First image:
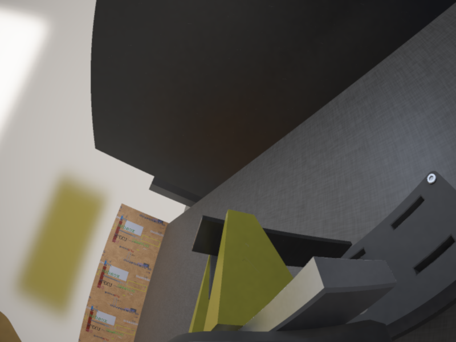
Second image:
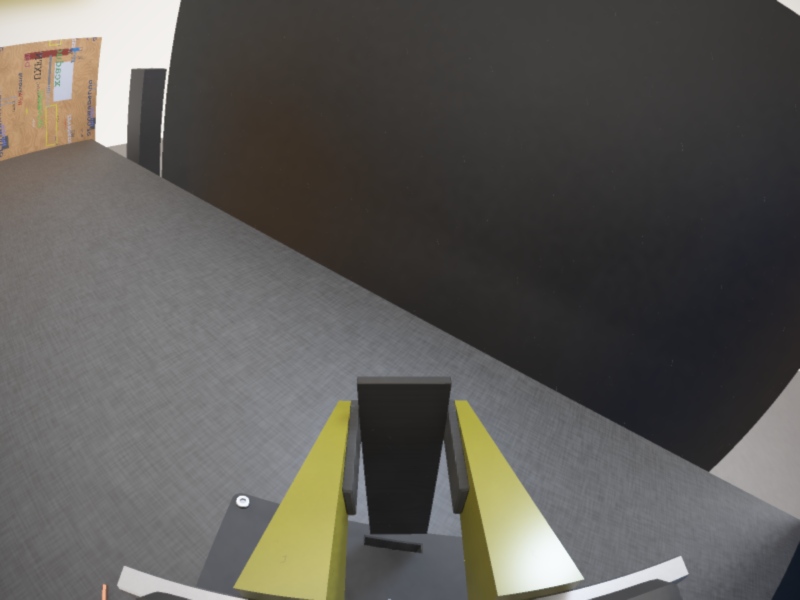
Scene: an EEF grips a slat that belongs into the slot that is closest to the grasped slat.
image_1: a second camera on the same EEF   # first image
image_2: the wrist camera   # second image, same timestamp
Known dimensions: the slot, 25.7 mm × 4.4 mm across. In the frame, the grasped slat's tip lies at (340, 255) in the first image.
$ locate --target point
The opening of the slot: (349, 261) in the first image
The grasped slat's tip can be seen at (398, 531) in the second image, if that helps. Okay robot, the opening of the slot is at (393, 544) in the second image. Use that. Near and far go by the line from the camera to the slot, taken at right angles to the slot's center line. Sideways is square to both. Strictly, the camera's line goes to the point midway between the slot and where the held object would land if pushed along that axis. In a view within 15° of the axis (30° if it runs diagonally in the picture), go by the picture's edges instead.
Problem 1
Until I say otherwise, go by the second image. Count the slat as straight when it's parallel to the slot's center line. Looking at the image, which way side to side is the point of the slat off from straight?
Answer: Right
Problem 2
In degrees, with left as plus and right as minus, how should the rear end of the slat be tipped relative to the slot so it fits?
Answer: -10°
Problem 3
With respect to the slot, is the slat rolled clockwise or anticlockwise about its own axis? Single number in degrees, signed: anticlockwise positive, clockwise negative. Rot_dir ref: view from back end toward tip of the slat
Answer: 4
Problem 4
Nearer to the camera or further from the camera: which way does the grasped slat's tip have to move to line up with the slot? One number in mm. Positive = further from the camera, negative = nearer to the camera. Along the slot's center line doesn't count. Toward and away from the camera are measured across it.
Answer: -1.6
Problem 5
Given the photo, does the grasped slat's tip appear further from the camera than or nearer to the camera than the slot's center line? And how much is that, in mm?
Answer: Further, 1.6 mm
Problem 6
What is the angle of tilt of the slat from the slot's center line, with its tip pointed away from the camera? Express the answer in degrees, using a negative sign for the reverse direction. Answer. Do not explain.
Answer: 12
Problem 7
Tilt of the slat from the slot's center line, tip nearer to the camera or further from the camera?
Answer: Further
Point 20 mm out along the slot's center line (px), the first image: (330, 252)
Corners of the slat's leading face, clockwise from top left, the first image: (350, 241), (352, 244), (330, 268), (329, 265)
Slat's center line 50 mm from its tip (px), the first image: (271, 248)
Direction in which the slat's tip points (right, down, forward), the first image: [0.95, 0.25, 0.17]
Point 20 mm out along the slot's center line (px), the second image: (405, 522)
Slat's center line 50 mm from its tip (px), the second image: (401, 469)
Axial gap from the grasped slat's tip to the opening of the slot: 9.1 mm
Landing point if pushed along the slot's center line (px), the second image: (393, 541)
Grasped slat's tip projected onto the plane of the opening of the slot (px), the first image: (348, 259)
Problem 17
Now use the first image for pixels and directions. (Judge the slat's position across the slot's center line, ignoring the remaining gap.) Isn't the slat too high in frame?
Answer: Yes
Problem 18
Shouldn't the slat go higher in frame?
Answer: No
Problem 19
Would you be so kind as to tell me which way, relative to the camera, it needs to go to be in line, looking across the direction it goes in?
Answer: Toward the camera
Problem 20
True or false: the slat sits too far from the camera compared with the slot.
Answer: True
